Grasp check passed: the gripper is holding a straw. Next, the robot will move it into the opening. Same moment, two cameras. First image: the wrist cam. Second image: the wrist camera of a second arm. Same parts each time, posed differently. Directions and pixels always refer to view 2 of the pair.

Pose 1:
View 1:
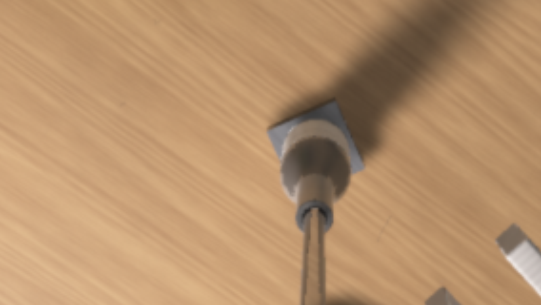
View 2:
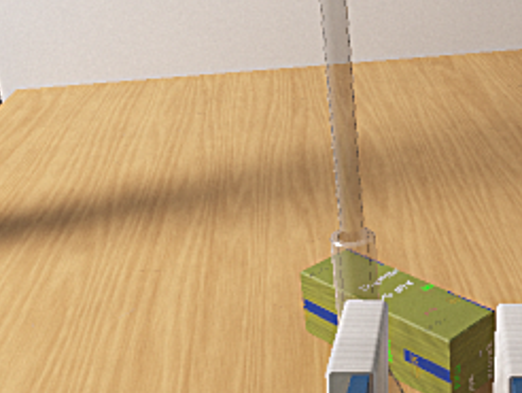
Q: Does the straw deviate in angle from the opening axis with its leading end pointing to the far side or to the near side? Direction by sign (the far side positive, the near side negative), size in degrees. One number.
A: 0.0
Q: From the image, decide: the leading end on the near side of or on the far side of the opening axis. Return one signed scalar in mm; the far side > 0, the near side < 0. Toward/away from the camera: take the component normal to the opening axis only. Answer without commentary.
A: 0.0
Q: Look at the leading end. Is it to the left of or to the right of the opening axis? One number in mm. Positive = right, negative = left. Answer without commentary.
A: 0.0
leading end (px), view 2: [351, 226]
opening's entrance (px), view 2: [352, 235]
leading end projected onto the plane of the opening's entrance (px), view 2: [352, 235]

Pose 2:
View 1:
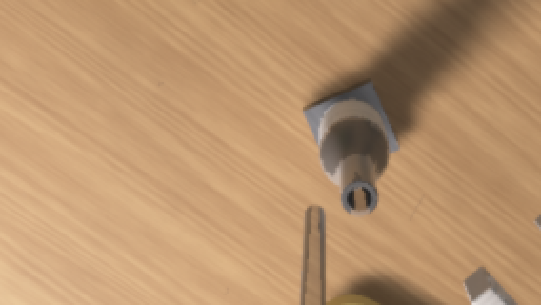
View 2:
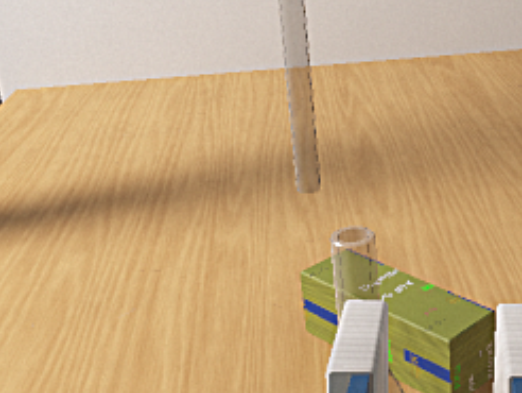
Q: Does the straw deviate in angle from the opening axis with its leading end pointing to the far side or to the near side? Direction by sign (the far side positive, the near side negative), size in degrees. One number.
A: -0.4
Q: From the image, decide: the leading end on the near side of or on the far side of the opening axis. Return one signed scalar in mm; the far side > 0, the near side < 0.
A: 8.6
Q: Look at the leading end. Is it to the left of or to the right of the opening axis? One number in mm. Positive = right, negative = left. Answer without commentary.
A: -9.0
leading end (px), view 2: [308, 188]
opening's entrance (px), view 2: [352, 235]
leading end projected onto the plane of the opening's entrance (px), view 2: [312, 223]

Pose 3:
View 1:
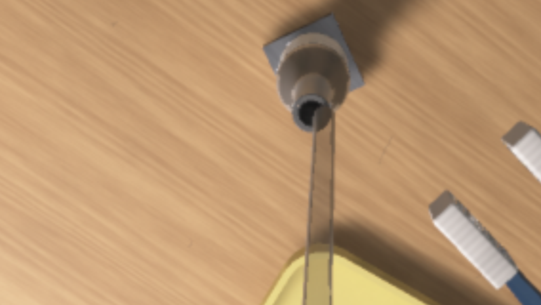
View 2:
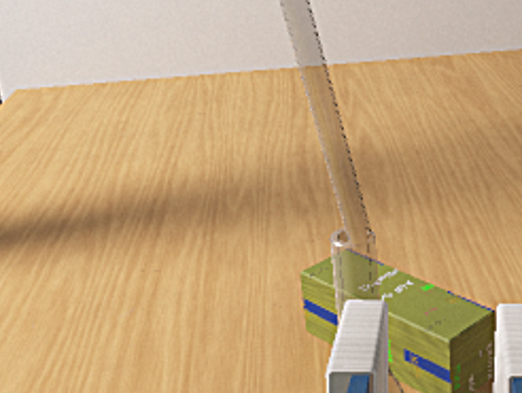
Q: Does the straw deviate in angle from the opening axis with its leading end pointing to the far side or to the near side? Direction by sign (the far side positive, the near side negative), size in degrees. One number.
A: 6.1
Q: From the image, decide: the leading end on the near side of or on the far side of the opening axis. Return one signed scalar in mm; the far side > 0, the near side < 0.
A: -3.0
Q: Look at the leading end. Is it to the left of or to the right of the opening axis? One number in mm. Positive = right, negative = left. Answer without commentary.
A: 1.7
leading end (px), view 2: [360, 237]
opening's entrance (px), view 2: [352, 235]
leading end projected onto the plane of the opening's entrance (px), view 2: [360, 240]

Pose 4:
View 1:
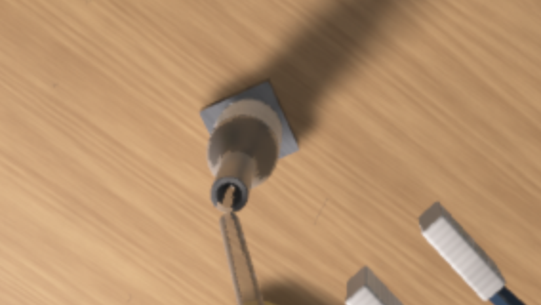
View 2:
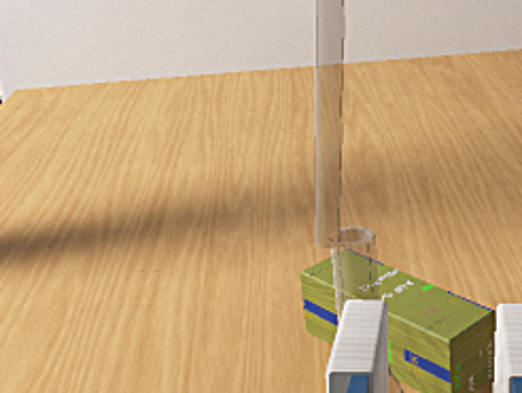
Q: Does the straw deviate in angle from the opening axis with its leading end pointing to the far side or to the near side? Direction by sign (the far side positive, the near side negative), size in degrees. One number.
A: 6.7
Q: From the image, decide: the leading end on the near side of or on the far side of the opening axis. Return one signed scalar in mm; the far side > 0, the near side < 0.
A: -4.4
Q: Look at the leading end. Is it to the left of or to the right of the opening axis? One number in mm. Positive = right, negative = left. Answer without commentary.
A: -5.7
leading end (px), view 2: [327, 241]
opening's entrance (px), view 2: [352, 235]
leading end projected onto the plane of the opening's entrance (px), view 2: [328, 246]

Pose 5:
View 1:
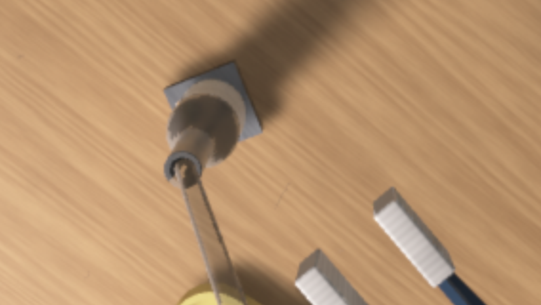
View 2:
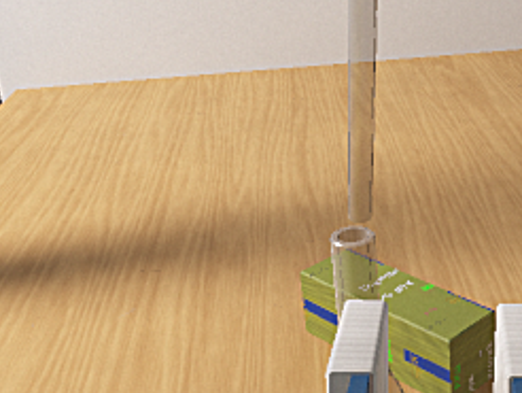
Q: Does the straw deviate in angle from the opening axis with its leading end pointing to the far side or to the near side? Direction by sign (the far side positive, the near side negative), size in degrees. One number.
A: 13.5
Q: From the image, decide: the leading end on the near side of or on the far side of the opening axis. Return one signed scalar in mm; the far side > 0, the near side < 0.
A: 0.0
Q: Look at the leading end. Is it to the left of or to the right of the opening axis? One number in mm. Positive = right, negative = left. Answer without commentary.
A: 2.0
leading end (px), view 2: [359, 215]
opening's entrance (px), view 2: [352, 235]
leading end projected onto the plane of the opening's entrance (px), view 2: [361, 234]
